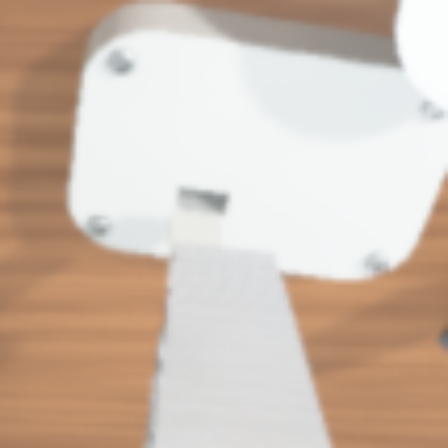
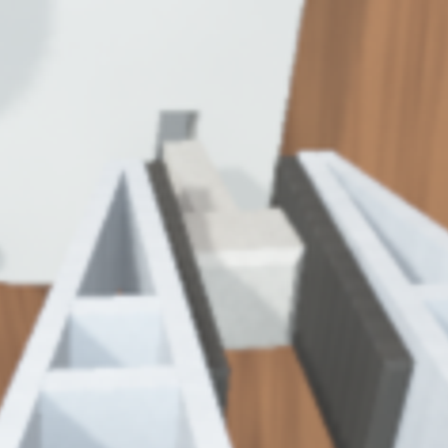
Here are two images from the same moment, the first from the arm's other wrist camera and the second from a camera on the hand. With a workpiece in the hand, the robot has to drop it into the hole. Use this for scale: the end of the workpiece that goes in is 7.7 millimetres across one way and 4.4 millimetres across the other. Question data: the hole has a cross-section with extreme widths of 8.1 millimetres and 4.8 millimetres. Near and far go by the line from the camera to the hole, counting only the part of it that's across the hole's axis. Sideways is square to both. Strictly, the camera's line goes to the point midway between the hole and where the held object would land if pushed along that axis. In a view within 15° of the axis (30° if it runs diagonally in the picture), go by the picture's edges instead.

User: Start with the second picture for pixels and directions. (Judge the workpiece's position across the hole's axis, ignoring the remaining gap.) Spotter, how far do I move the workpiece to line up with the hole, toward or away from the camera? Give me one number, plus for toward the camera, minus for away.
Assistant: +0.9 mm
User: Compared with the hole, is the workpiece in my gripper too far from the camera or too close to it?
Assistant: It's too far from the camera.
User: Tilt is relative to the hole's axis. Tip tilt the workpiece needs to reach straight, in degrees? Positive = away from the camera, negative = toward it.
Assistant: -3°
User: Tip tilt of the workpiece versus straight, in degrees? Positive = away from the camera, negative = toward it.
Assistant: +3°
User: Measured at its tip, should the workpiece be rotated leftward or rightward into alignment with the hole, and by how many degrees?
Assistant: Rightward, 3°
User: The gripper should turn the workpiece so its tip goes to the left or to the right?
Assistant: So the tip goes to the right.
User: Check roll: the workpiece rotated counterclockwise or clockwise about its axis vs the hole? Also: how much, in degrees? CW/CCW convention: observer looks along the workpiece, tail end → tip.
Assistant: counterclockwise, 2°
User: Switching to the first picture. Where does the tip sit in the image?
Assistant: (193, 222)
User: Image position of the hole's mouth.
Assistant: (200, 203)
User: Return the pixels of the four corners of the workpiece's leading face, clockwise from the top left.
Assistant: (171, 210), (219, 213), (215, 233), (168, 230)
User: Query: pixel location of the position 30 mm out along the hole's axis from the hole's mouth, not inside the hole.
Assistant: (198, 344)
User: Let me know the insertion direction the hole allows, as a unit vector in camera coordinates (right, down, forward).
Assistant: [0.00, -0.67, 0.75]
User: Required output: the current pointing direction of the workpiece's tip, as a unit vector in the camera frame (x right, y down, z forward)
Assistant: [-0.06, -0.69, 0.72]
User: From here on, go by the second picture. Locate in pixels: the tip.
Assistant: (180, 170)
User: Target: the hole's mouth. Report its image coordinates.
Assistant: (177, 142)
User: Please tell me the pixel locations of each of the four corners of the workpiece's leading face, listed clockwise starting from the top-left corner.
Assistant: (163, 141), (200, 139), (196, 198), (161, 200)
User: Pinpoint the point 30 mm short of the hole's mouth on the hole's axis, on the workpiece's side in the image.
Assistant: (226, 281)
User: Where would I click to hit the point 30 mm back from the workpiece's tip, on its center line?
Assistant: (242, 306)
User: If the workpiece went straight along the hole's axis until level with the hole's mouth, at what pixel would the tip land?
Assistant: (173, 150)
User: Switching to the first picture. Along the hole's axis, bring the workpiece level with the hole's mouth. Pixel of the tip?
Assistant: (194, 200)
